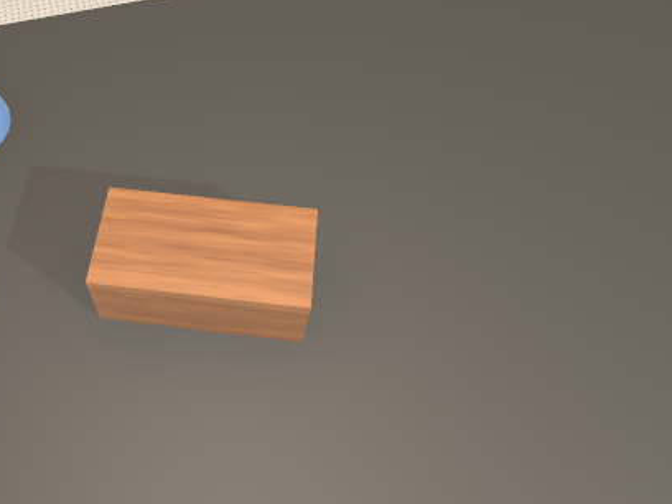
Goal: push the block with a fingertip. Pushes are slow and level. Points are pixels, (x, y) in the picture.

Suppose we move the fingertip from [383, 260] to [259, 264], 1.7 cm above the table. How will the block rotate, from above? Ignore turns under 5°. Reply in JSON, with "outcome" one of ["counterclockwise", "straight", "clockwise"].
{"outcome": "straight"}
